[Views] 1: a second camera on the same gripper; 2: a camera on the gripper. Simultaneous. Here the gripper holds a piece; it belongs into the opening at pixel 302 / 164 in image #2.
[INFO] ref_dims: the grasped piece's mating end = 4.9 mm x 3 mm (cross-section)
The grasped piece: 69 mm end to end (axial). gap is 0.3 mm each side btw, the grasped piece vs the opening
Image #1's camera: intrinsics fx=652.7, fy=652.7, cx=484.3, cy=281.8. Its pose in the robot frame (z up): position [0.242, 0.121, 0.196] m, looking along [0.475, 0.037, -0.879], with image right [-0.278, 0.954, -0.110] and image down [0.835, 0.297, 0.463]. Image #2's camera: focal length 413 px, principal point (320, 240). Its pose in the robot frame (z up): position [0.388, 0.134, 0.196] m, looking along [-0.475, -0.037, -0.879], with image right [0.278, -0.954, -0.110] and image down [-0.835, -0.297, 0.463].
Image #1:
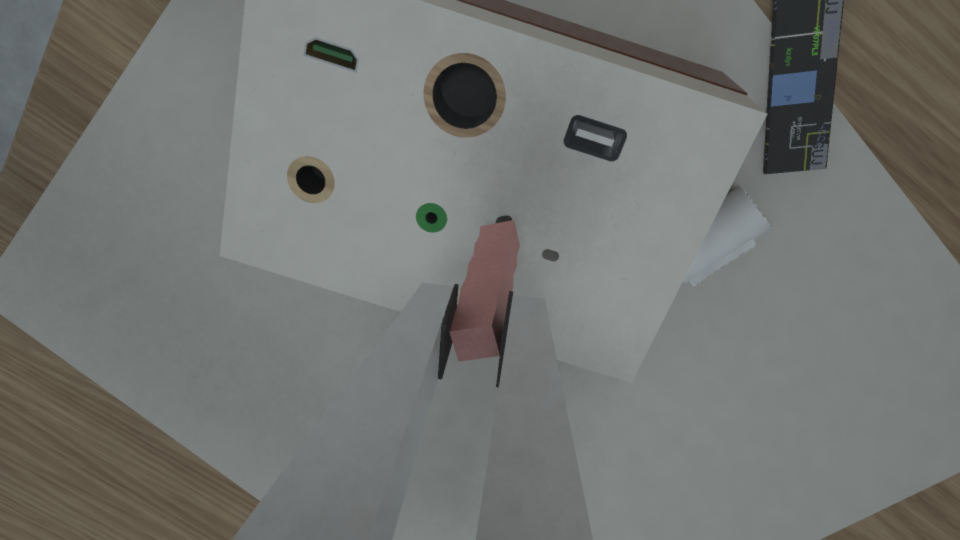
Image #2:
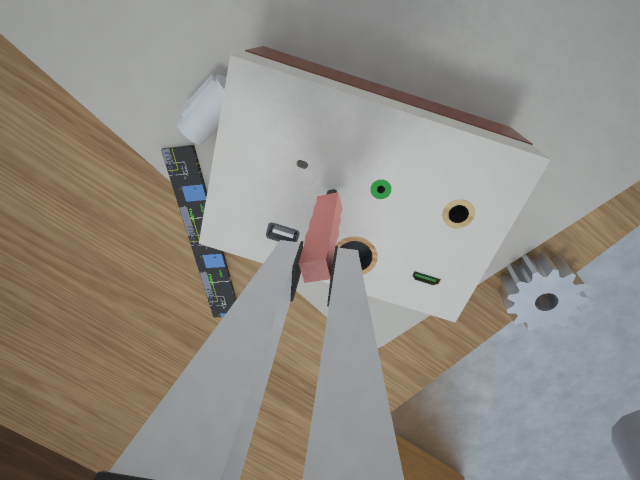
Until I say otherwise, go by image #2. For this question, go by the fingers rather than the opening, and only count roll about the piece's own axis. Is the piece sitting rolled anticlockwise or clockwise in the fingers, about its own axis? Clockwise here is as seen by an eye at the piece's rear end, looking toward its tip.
anticlockwise
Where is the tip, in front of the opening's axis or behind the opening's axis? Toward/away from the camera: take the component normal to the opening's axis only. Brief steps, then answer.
Image #2: tip at (332, 191), opening at (302, 164)
Image #1: tip at (504, 219), opening at (550, 255)
Let g be the gap along the axis, d the offset away from image #2's camera, and s the offset to the right in image #2
s ≈ 17.3 mm
In image #2 it looks 5.0 mm out along the axis: 0.33 g + 0.93 d - 0.13 s = 5.0
In image #1 it looks -10.0 mm out along the axis: 0.43 g - 0.86 d - 0.29 s = -10.0
Solving: g = 2.3 mm, d = 7.0 mm
=> behind
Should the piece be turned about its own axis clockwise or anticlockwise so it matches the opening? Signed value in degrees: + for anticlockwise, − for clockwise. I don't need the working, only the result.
-30
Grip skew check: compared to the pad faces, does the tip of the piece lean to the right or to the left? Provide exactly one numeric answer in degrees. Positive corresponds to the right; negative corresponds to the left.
0
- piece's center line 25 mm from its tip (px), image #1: (496, 254)
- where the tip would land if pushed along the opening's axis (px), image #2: (332, 190)
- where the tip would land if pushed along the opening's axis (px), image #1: (505, 216)
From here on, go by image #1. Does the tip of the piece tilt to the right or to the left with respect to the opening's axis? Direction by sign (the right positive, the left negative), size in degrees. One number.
0
